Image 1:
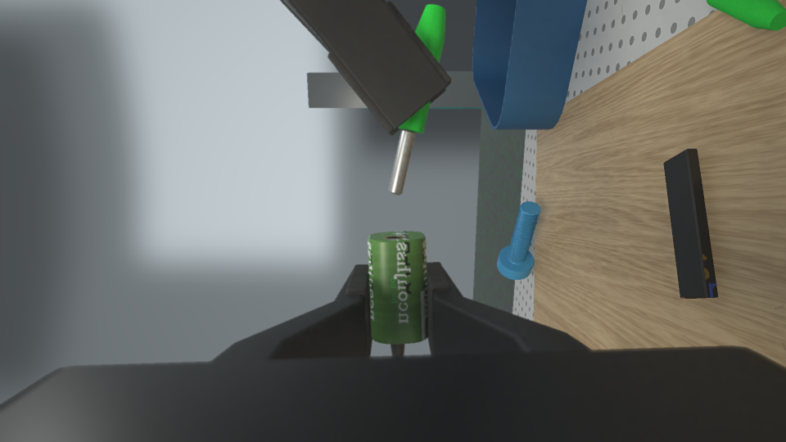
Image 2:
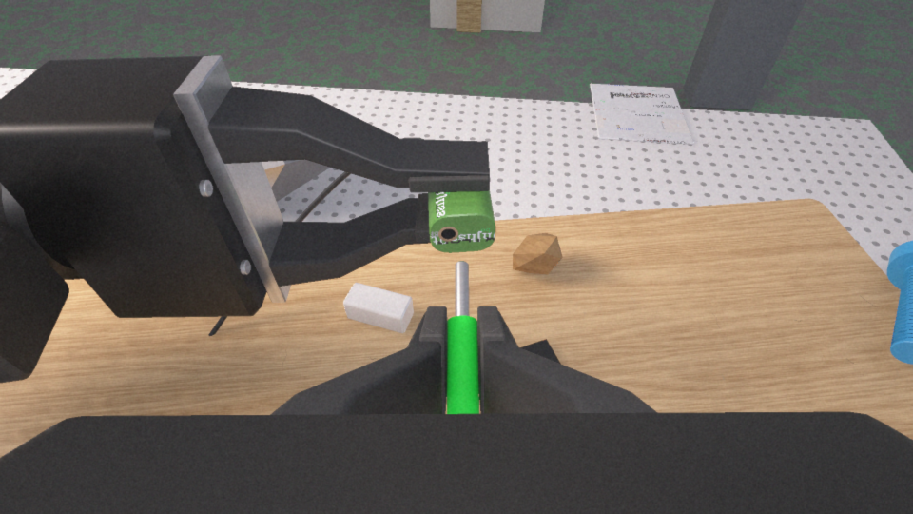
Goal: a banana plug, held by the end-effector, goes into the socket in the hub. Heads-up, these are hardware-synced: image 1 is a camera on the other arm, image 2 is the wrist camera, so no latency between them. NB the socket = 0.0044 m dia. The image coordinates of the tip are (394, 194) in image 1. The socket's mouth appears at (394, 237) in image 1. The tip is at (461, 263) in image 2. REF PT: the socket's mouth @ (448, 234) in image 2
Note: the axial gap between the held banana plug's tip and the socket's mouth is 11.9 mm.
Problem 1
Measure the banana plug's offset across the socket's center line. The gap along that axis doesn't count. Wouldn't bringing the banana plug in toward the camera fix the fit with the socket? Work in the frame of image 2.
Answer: Yes
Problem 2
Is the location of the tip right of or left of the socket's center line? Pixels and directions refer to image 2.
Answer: Right
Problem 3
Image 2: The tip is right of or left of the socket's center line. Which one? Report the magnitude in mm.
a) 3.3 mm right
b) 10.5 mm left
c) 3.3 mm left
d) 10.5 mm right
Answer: a
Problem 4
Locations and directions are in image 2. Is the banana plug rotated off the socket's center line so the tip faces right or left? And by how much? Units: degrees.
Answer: 4 degrees right
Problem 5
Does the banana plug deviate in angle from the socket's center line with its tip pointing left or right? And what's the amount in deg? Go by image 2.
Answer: 4 degrees right
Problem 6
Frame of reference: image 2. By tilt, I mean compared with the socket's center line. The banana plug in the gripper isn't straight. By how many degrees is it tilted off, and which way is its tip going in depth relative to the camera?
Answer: 14°, tip toward the camera
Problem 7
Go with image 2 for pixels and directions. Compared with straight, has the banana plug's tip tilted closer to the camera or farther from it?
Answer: Closer to the camera.
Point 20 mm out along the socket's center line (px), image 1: (391, 164)
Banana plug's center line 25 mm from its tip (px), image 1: (414, 104)
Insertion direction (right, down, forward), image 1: [0.03, 1.00, 0.09]
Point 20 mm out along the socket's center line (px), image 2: (451, 283)
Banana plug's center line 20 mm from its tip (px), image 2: (462, 328)
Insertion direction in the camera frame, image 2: [-0.06, -0.72, 0.69]
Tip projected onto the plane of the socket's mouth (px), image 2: (459, 234)
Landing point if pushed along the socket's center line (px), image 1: (396, 236)
